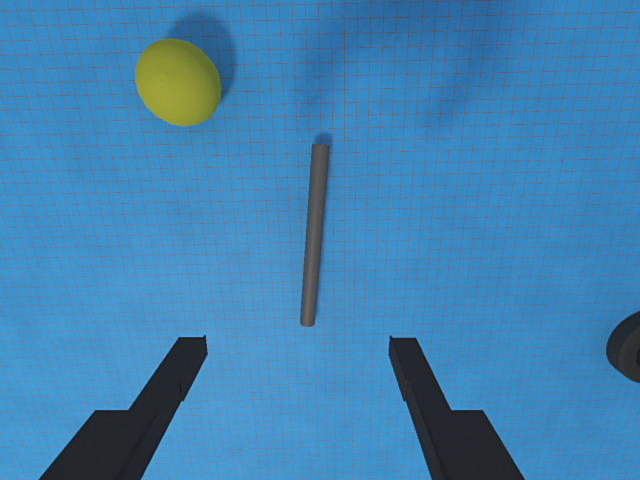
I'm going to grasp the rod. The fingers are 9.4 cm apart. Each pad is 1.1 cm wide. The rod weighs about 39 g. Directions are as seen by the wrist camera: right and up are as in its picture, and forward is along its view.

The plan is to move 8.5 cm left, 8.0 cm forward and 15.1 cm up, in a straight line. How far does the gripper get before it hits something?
All the way

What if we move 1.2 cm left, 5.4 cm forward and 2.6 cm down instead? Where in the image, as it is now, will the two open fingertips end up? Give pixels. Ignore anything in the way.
(216, 357) and (354, 357)

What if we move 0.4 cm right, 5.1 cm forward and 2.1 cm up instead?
(238, 289) and (378, 290)
